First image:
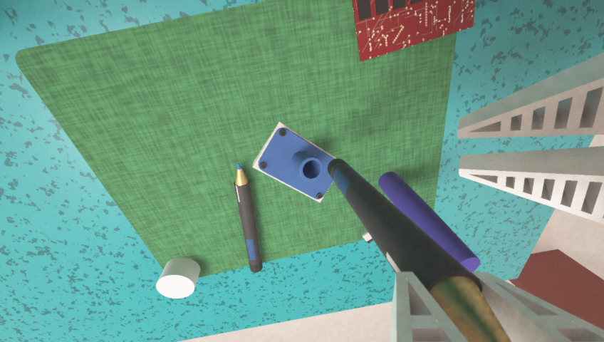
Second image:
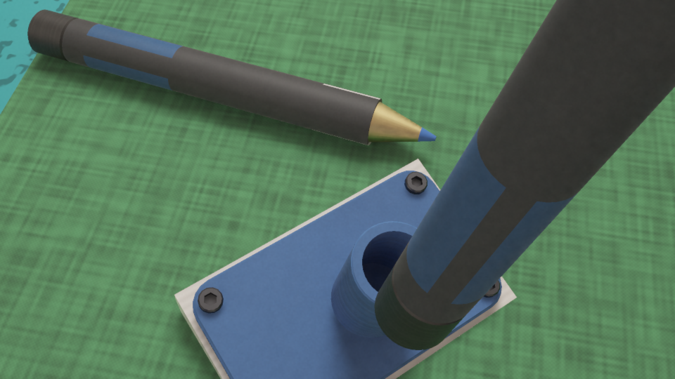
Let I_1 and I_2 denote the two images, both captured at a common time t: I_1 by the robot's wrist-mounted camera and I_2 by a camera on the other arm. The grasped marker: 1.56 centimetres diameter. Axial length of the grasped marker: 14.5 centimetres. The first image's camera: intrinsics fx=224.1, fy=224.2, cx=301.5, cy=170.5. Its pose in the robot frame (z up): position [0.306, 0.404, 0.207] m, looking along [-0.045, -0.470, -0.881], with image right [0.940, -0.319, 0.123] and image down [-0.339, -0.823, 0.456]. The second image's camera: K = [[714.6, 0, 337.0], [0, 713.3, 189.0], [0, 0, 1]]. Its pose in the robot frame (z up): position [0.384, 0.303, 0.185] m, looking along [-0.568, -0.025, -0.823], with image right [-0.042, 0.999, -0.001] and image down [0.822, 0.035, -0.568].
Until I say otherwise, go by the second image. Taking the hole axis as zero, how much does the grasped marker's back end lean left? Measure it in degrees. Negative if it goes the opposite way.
-4

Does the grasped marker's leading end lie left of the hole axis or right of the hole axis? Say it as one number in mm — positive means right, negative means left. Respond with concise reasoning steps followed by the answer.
Leading end at [411, 313], hole at [396, 264]
Gap along the axis ≈ 18.4 mm
Pushed straight in, it lands at [391, 331]
Its miss has a component of 6.9 px left
Scale that way ≈ 4.39 px/mm
Offset = 6.9 / 4.39 = 1.6 mm
Answer: -1.6

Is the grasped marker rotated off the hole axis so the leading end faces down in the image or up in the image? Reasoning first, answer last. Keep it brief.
Leading end at [411, 313]
50 mm back along its center line: [517, 173]
If it were straight, that would be at [502, 232]
The difference has a component of 63.7 px up in the image
At about 6.95 px/mm, that's 63.7 / 6.95 = 9.2 mm
Its back end leans asin(9.2 / 50) = 11° that way, so its leading end points down in the image
Answer: down

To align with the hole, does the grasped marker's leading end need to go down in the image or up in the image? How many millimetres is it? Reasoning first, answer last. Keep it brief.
Leading end at [411, 313], hole at [396, 264]
Gap along the axis ≈ 18.4 mm
Pushed straight in, it lands at [391, 331]
Its miss has a component of 67.5 px down in the image
Scale that way ≈ 4.4 px/mm
Offset = 67.5 / 4.4 = 15.3 mm
Answer: up, 15.3 mm
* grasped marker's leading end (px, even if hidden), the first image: [337, 167]
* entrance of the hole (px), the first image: [311, 169]
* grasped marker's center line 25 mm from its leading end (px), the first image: [345, 177]
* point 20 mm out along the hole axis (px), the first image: [319, 175]
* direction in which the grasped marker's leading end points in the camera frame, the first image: [-0.07, -0.27, 0.96]
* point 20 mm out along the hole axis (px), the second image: [418, 236]
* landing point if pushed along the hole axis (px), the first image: [328, 162]

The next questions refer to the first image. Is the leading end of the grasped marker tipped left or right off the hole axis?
right
